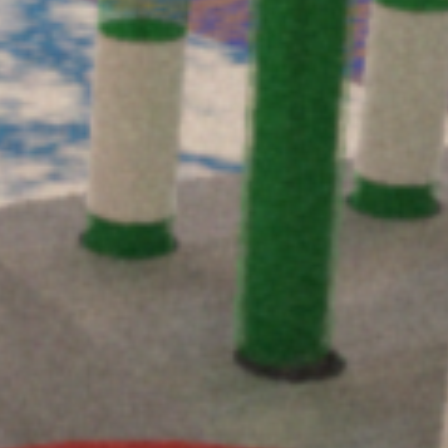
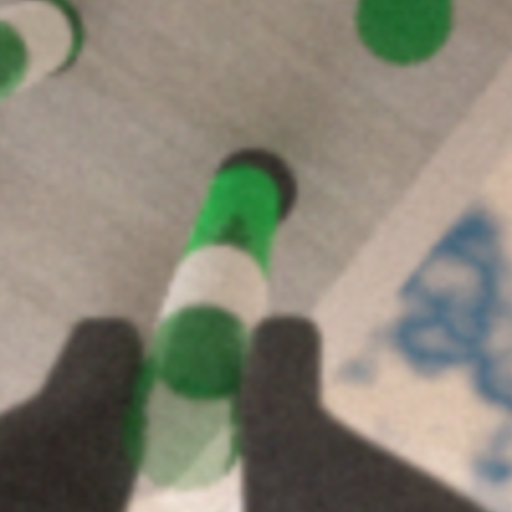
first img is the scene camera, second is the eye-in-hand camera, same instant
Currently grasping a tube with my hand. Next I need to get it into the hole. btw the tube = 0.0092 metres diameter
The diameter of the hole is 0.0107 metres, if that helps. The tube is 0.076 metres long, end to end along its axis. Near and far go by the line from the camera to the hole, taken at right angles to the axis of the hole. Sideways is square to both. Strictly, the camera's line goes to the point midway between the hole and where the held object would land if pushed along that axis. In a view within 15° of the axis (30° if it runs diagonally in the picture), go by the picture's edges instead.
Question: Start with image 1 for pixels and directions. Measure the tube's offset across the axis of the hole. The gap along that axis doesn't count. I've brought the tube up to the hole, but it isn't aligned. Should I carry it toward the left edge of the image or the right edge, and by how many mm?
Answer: The right edge, 0.8 mm

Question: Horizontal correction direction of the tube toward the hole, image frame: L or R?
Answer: R

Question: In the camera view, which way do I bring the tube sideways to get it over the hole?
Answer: To the right

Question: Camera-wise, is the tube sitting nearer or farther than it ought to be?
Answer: farther

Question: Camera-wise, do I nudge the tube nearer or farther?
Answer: nearer

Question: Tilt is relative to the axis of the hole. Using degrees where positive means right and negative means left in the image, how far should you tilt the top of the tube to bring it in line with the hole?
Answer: 1.6°

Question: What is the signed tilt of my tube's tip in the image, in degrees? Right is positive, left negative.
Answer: 1.6°

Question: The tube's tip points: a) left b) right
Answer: b

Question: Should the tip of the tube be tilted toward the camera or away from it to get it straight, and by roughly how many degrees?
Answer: Toward the camera, 3.8°

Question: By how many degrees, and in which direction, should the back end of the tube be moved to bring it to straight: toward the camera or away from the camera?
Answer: 3.8°, away from the camera

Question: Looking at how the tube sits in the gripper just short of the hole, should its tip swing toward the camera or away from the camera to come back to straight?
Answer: Its tip should swing 3.8° toward the camera.
